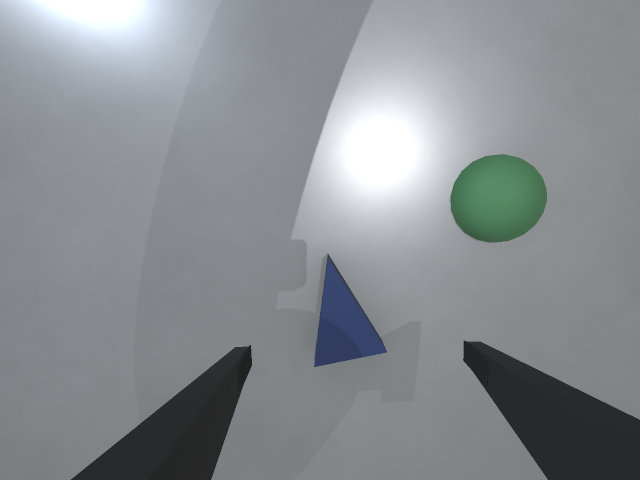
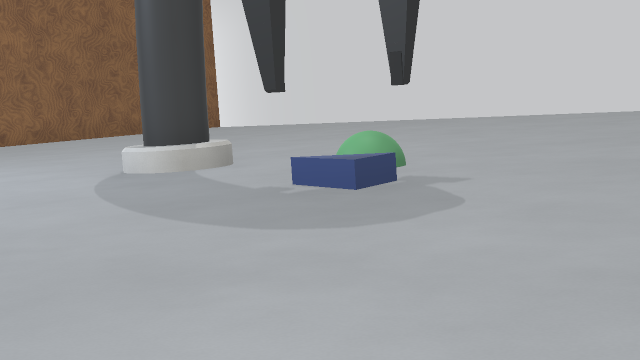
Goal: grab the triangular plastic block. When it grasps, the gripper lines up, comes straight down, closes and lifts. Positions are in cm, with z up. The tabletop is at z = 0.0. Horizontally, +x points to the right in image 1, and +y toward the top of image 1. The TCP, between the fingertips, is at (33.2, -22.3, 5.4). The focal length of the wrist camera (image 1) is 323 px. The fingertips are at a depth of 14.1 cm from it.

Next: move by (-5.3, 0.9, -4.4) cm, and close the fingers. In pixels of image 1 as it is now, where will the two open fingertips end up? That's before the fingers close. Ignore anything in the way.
(175, 302) and (337, 298)

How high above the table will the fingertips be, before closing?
1.0 cm

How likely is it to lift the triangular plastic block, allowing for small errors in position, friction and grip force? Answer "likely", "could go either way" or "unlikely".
unlikely

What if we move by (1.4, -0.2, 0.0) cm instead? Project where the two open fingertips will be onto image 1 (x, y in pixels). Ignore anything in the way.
(284, 360) and (496, 355)

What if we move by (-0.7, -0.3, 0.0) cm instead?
(237, 361) and (447, 357)
